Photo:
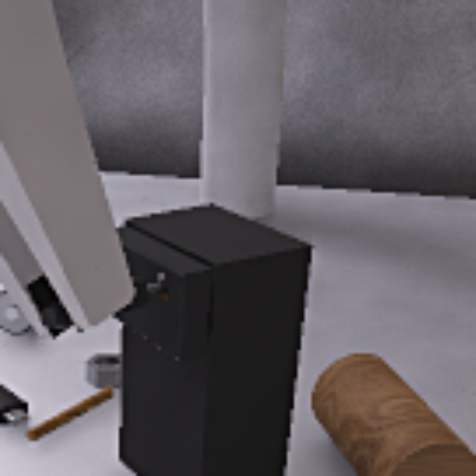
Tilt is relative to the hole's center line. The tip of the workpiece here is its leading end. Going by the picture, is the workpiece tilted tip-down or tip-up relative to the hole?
tip-up

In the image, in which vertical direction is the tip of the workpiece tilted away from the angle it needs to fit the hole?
Up

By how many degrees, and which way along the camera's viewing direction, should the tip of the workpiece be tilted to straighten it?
6° toward the camera

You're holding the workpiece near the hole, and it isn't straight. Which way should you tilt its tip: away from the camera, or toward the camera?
toward

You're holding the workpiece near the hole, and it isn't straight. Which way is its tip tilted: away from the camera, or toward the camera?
away
